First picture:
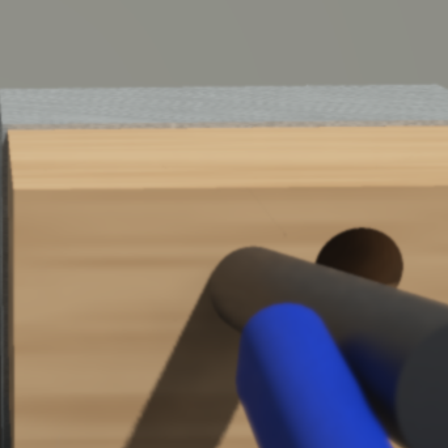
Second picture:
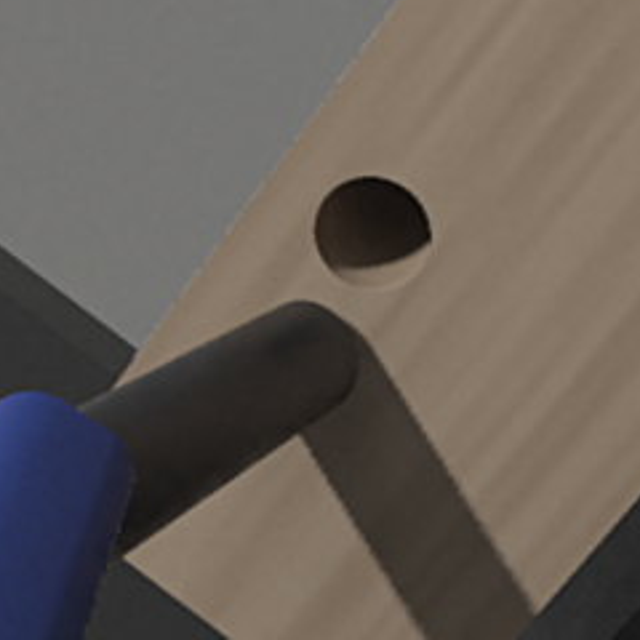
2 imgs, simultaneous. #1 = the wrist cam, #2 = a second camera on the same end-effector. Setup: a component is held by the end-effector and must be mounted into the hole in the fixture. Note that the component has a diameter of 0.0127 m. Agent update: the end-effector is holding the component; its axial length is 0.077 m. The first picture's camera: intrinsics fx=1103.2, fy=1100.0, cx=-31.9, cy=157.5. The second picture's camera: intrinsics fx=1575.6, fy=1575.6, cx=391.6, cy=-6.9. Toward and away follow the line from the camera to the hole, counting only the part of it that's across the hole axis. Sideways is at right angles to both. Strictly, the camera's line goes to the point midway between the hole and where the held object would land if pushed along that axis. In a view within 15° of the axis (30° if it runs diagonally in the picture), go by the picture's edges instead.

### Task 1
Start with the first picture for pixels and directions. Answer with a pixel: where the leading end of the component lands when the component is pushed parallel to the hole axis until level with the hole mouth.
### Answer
[250, 285]
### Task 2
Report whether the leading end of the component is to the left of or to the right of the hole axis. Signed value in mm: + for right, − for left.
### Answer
-15.6
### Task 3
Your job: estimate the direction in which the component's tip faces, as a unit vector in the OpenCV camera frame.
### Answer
[0.03, 0.01, 1.00]
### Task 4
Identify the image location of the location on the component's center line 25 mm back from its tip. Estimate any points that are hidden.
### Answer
[299, 312]
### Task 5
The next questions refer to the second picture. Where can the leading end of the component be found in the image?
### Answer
[305, 357]
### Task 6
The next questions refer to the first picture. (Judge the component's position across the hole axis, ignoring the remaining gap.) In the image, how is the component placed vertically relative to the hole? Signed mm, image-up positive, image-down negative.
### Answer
-2.6 mm
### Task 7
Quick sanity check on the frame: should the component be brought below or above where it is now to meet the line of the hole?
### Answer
Above
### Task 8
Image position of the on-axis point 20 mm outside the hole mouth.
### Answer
[409, 322]
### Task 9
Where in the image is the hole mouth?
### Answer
[358, 269]
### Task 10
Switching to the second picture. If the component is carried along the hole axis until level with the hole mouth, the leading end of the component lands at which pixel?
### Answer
[308, 351]
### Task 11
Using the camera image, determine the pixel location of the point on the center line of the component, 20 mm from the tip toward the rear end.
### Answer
[221, 408]
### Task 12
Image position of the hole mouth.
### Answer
[372, 233]
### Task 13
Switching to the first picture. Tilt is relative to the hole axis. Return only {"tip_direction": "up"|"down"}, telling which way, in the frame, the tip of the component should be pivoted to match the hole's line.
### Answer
{"tip_direction": "up"}
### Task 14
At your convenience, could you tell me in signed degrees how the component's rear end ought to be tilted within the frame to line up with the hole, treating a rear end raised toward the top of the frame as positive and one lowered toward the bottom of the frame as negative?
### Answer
-14.4°
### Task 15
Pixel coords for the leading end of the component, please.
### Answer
[253, 289]
